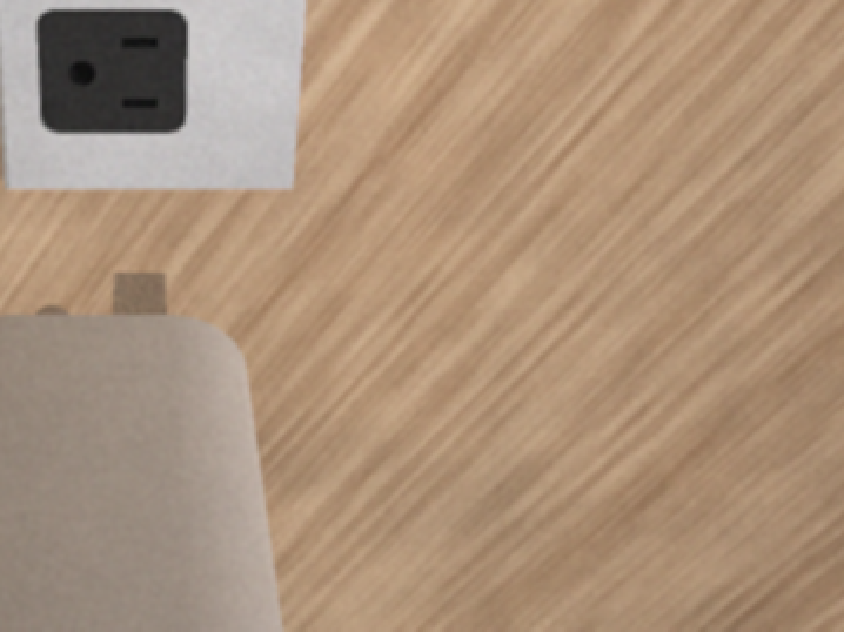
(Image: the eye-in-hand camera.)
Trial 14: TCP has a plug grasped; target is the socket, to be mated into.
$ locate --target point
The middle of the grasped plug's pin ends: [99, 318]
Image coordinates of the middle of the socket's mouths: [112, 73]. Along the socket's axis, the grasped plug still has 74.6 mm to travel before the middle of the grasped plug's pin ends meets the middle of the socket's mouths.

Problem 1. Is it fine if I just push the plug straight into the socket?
Yes. It's lined up and straight, so push it straight in.

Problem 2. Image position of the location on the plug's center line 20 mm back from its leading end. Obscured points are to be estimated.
[92, 431]

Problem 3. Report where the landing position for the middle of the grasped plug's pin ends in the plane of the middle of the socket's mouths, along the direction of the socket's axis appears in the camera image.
[113, 73]
